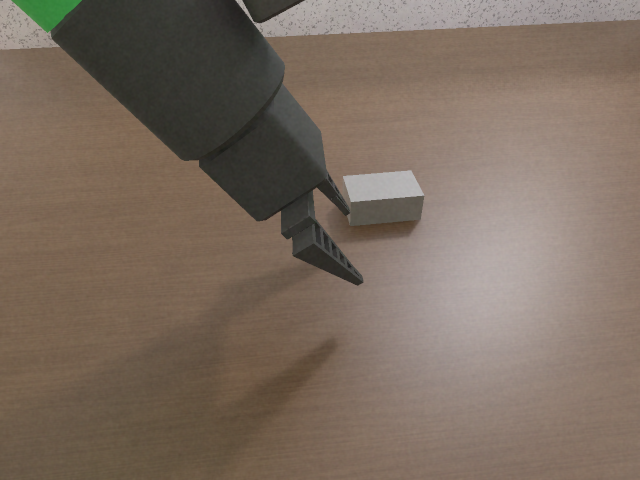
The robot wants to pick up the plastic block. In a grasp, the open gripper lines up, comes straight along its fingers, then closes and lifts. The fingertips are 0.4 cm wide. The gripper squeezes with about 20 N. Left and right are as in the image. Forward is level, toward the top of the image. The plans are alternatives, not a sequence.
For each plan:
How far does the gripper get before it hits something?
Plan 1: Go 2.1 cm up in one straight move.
All the way
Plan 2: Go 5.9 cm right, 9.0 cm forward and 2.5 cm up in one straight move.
All the way
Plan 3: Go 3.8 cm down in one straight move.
About 2.5 cm
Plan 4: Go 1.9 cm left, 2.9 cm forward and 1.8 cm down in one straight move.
All the way
